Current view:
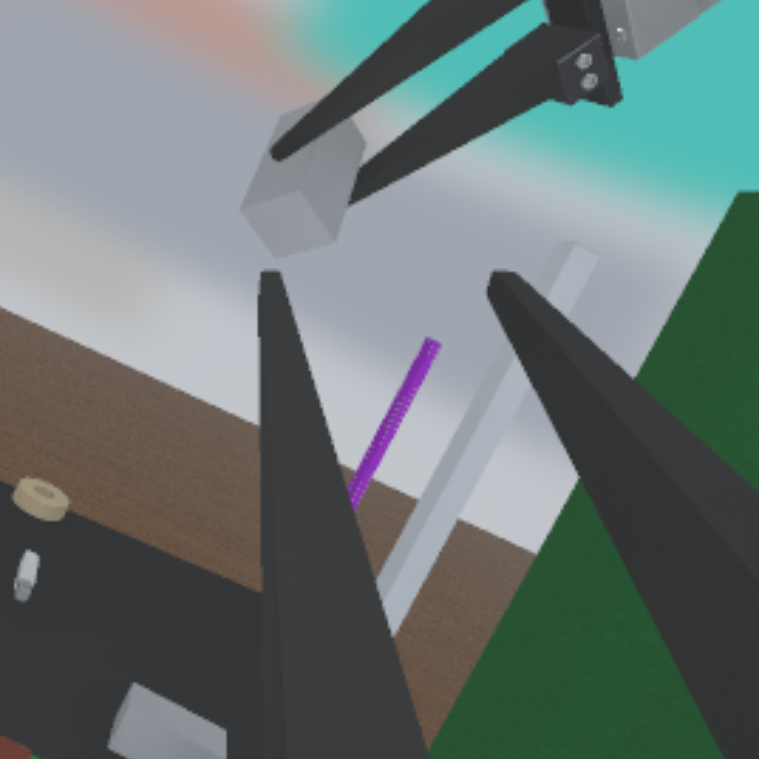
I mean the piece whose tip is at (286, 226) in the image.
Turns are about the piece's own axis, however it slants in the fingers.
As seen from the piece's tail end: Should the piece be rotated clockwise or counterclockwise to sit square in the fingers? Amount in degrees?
counterclockwise, 5°
